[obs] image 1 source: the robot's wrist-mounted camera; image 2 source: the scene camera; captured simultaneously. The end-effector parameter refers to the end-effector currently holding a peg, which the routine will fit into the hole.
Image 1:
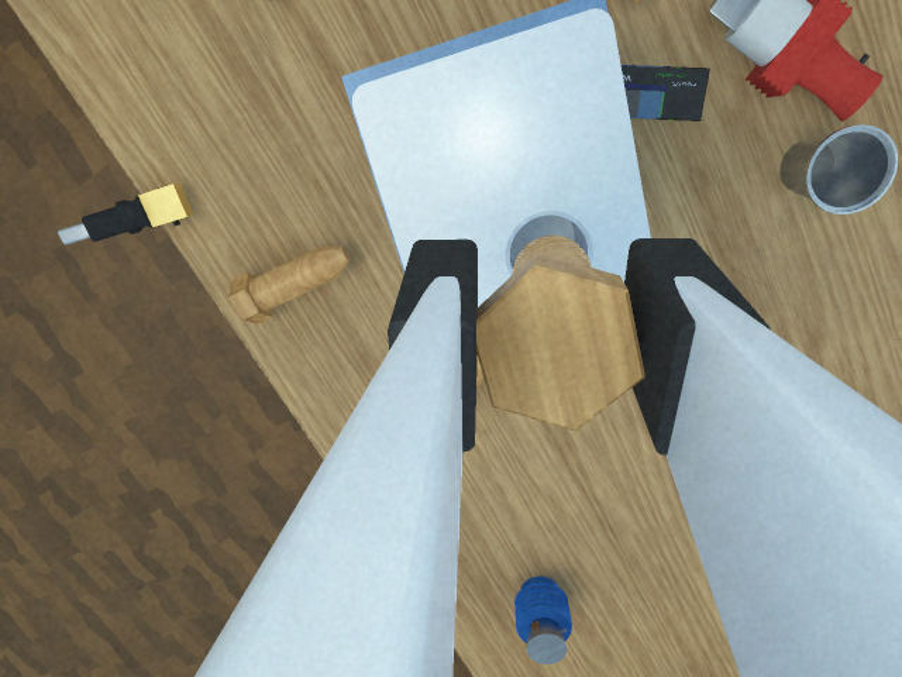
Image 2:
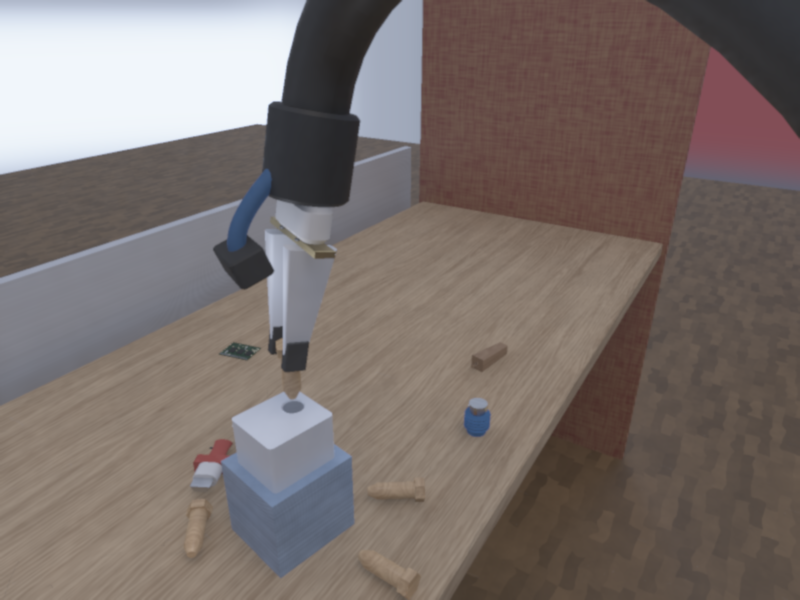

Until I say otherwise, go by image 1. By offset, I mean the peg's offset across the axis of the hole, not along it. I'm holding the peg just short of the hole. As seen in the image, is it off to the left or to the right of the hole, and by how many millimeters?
To the left, 0.7 mm
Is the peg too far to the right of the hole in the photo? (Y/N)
N
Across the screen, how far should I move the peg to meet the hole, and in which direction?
0.7 mm to the right
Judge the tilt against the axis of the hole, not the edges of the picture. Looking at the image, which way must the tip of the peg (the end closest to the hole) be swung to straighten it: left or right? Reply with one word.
left
